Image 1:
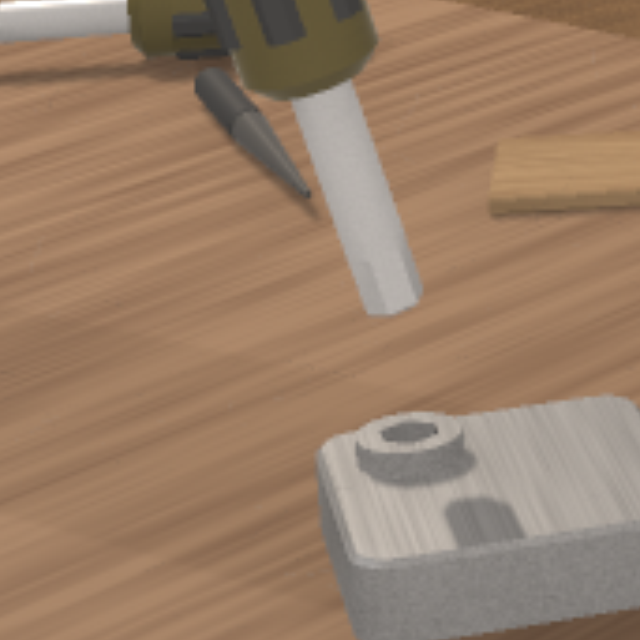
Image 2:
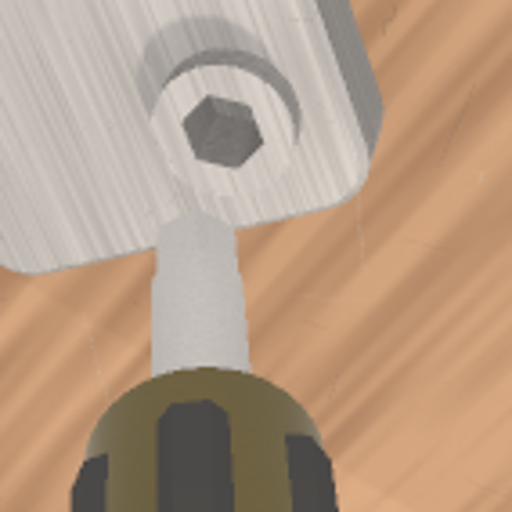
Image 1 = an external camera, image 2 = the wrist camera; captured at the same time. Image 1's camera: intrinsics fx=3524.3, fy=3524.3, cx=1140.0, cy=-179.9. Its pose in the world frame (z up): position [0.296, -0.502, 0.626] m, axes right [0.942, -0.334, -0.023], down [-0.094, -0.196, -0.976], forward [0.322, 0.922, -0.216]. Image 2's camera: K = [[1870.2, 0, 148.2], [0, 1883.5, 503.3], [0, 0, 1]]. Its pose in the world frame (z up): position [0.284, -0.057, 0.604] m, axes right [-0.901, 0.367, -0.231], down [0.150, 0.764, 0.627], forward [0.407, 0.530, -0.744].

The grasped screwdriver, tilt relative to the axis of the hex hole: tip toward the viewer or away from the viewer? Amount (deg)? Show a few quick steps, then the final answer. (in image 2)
Tip at (195, 245)
30 mm back along its center line: (201, 397)
If it were straight, that would be at (128, 411)
The difference has a component of 35.4 px toward the viewer
At about 8.26 px/mm, that's 35.4 / 8.26 = 4.3 mm
Its rear end leans asin(4.3 / 30) = 8° that way, so its tip points away from the viewer
So: 8° away
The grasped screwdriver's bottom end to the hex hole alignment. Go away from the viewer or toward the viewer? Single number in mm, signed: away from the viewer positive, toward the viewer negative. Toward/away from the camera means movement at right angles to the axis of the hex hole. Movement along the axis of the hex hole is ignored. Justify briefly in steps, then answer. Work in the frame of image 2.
Image 2: tip at (195, 245), hex hole at (222, 132)
Image 1: tip at (396, 305), hex hole at (409, 432)
Let g be the gap along the axis, d the offset away from image 2's camera, and s the offset to the right in image 2
s ≈ 1.9 mm
In image 2 it looks 12.0 mm out along the axis: 0.51 g + 0.86 d - 0.01 s = 12.0
In image 1 it looks 19.7 mm out along the axis: 0.93 g + 0.3 d + 0.2 s = 19.7
Solving: g = 20.1 mm, d = 2.0 mm
So: -2.0
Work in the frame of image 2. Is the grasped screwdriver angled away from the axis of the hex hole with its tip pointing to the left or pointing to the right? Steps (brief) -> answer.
Tip at (195, 245)
30 mm back along its center line: (201, 397)
If it were straight, that would be at (128, 411)
The difference has a component of 62.0 px to the right
At about 10.55 px/mm, that's 62.0 / 10.55 = 5.9 mm
Its rear end leans asin(5.9 / 30) = 11° that way, so its tip points to the left
So: left
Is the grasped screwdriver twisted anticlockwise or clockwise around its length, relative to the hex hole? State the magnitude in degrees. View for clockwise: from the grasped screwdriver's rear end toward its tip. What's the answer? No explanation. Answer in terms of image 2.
22° clockwise
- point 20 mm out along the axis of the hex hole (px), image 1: (400, 311)
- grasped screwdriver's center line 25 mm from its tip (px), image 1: (346, 161)
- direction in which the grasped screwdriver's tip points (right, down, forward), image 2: [0.00, -0.59, 0.81]
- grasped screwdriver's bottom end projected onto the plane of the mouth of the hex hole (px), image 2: (232, 153)
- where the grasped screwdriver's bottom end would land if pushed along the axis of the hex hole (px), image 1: (405, 426)
